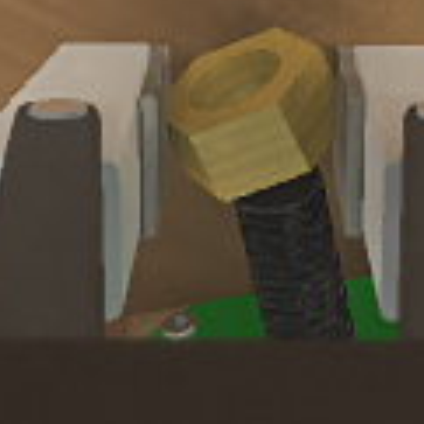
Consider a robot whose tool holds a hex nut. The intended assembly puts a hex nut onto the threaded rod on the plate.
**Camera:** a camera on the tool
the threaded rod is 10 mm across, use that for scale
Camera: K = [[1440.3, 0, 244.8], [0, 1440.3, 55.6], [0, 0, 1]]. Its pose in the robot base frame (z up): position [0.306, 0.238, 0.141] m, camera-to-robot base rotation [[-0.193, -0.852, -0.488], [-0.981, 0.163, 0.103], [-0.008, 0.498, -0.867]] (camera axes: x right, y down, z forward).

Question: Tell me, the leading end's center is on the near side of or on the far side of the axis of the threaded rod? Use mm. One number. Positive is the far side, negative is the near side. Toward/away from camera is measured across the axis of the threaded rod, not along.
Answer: 0.0
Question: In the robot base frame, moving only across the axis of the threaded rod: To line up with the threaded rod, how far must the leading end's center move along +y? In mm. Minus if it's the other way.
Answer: 0.0
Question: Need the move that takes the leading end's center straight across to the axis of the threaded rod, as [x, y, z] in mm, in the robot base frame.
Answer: [0.0, 0.0, 0.0]
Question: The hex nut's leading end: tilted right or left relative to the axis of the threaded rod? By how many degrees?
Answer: 13° right
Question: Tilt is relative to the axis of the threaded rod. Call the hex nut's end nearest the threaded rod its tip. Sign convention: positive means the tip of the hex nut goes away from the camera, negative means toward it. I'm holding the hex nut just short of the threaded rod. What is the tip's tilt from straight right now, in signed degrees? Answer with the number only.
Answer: -3
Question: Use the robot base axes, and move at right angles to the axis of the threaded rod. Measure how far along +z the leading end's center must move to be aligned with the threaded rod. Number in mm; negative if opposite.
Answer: 0.0
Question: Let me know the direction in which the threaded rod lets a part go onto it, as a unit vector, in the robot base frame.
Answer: [-1.00, 0.00, 0.00]
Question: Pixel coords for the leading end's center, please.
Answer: (268, 145)
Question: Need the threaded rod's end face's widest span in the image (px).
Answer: 92
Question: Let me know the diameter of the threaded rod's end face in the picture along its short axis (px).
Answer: 52
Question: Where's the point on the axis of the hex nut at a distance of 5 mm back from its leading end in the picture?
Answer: (248, 107)
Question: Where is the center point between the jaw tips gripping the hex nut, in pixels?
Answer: (252, 106)
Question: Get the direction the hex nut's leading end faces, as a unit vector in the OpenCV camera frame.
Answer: [0.41, 0.81, 0.43]
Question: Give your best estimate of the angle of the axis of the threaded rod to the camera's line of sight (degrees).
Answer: 56
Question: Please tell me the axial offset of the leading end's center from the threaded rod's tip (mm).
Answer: 4.6
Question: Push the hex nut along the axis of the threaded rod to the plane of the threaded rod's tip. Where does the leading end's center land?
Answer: (276, 181)
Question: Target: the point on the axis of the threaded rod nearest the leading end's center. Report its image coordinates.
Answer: (268, 145)
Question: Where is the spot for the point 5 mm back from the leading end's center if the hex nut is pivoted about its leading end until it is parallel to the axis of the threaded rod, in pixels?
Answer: (259, 105)
